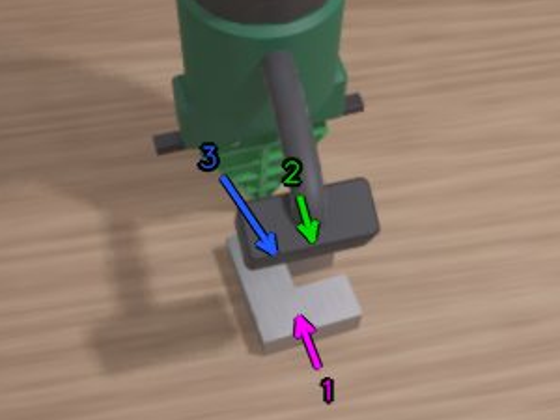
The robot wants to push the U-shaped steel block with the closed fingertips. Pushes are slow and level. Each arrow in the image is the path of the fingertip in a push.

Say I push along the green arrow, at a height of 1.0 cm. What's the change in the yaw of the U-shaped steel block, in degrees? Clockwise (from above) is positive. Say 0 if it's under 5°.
9
